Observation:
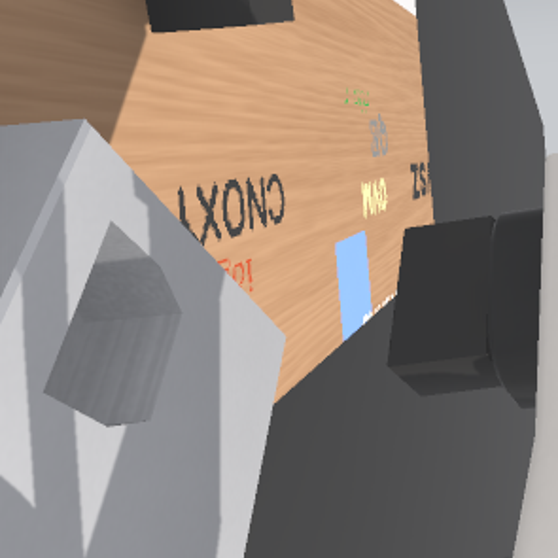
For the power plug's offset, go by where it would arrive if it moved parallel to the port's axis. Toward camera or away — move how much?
12.1 mm toward the camera.
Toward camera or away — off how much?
12.1 mm away from the camera.
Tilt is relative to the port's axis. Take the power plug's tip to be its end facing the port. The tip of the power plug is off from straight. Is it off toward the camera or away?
away
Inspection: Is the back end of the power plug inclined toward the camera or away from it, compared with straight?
The back end is inclined 8° toward the camera.
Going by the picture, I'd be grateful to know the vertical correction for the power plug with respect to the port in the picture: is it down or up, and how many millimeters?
Up, 1.6 mm
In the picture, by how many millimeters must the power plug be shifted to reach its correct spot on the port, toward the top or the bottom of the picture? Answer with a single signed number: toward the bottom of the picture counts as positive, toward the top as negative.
-1.6 mm
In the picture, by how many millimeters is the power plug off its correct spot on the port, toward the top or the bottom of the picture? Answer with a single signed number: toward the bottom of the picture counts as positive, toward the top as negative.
+1.6 mm
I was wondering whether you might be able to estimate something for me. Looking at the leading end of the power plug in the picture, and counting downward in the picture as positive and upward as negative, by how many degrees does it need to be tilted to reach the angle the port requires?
-2°
